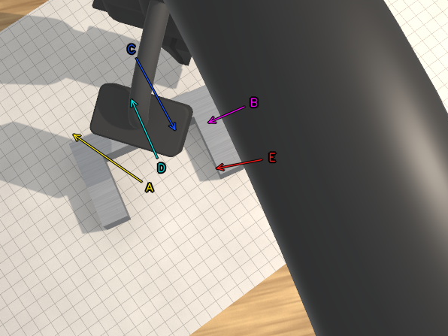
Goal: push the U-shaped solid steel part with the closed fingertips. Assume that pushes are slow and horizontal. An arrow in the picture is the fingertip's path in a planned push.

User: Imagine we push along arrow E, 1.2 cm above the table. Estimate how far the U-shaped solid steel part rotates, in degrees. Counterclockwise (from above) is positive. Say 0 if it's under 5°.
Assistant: -8
